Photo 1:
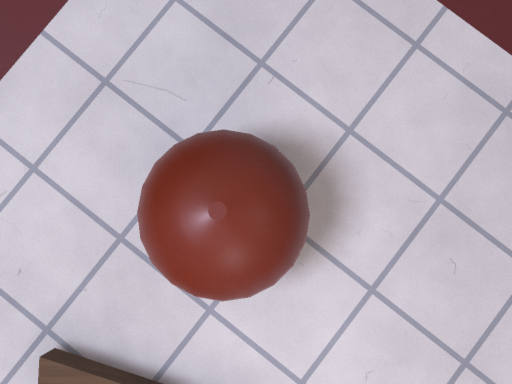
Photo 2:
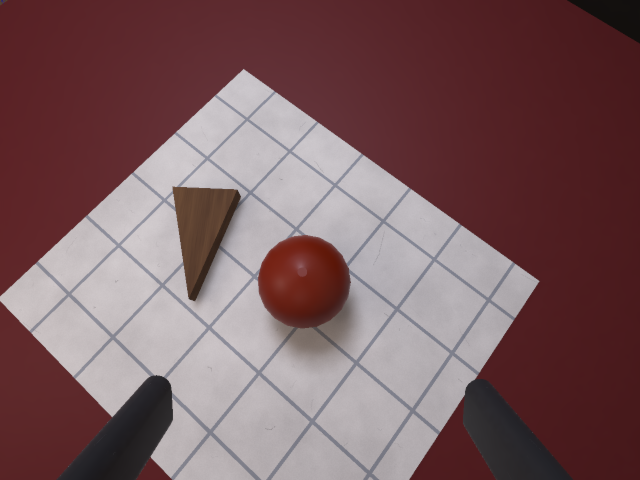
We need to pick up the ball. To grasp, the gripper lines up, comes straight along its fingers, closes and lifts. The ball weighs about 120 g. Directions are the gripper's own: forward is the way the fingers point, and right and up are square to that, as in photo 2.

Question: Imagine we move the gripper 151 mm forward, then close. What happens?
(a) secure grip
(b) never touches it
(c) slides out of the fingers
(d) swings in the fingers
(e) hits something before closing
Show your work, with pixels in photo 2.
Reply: Open fingertips: (252, 284) and (385, 286)
Their height above the table: 47 mm
Way in: clear.
The fingers overlap it by 25 mm from their tips.
Width at the pads: 67 mm
Once gripped, the pads press on it about 20° from head-on.
Weight: about 120 g
Center of mass: (304, 281)
The pads can hold that.
Answer: a
